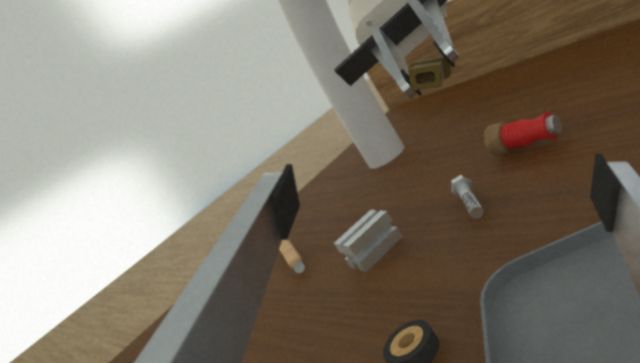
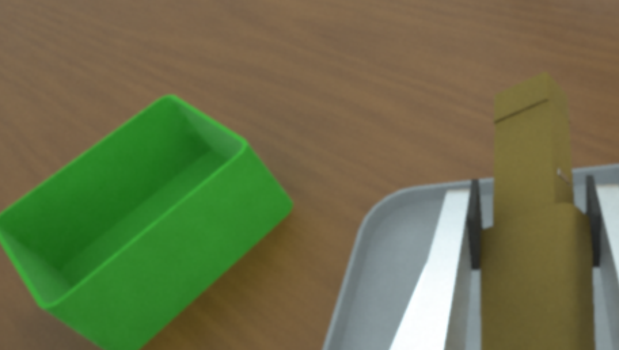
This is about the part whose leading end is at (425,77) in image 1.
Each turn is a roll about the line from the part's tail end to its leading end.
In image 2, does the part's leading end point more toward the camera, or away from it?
Away

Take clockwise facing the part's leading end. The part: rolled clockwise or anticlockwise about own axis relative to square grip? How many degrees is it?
31 degrees clockwise
